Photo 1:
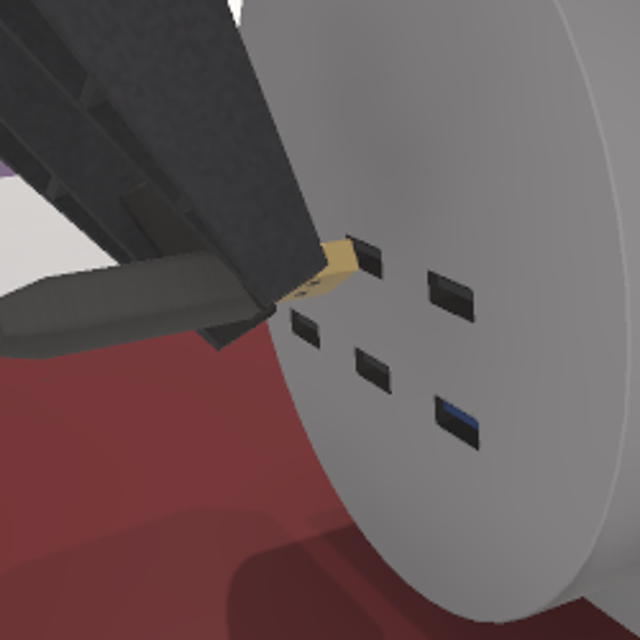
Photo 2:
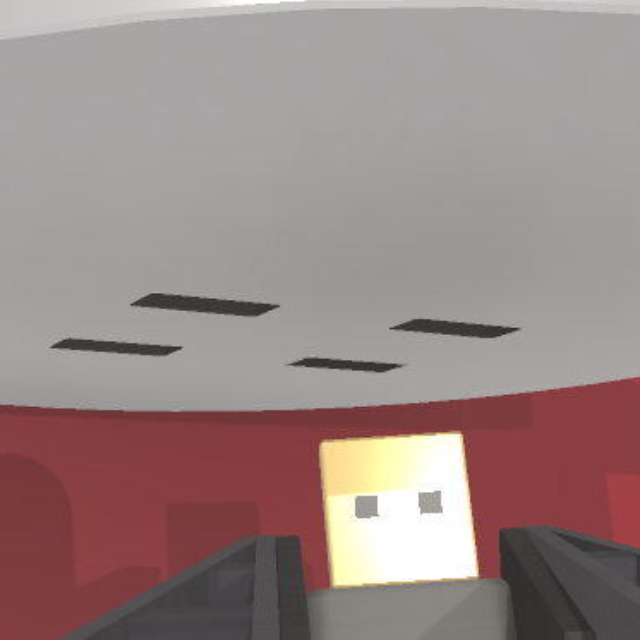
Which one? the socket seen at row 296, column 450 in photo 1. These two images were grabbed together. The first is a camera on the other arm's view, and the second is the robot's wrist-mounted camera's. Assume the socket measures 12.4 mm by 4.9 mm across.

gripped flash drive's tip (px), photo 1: (339, 266)
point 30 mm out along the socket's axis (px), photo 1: (248, 341)
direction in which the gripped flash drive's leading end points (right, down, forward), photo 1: [0.85, -0.22, 0.47]
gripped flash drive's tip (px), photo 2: (389, 439)
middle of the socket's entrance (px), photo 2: (455, 328)
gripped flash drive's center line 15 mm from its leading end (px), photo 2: (407, 623)
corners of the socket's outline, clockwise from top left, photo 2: (386, 329), (417, 318), (524, 328), (491, 338)
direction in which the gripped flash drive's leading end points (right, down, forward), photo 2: [-0.06, -0.94, 0.33]
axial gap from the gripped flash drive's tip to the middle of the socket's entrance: 11.3 mm
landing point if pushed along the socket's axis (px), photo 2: (380, 310)
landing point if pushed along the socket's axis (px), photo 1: (409, 252)
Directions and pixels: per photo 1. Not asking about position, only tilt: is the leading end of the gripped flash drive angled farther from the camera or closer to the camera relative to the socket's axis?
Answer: farther
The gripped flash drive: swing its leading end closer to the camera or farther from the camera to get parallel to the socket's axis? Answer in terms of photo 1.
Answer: closer
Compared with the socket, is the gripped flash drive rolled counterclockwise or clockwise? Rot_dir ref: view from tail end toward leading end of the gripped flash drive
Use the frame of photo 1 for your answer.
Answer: counterclockwise
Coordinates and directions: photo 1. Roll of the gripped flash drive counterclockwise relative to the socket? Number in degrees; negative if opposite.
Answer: 29.9
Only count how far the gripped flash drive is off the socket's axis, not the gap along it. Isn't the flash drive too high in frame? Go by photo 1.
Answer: Yes
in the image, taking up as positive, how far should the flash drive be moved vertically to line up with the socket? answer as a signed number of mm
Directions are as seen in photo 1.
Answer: -7.2 mm
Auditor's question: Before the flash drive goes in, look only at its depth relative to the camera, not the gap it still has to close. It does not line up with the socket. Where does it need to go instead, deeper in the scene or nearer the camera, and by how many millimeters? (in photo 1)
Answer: Nearer the camera, 9.4 mm
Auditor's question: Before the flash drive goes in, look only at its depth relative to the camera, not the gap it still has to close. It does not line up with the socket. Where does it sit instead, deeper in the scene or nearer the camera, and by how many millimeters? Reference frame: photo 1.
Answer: Deeper in the scene, 9.4 mm
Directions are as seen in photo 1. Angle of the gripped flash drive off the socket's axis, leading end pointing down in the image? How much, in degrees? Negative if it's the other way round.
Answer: 1.0
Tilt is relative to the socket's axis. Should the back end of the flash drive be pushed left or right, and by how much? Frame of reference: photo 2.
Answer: Left, 2.0°
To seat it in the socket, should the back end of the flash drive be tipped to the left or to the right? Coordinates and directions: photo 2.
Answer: left
